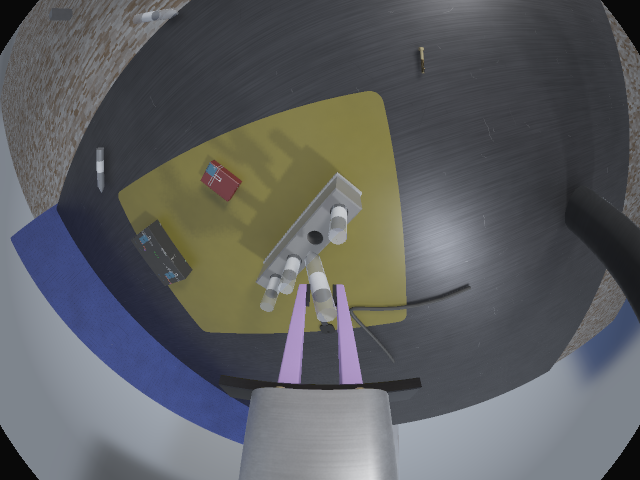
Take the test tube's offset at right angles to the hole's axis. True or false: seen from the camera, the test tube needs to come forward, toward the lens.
True
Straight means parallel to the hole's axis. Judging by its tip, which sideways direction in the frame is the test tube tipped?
Left
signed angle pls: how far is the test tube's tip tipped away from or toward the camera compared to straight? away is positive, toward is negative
+5°
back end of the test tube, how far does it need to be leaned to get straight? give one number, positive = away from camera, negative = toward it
+5°
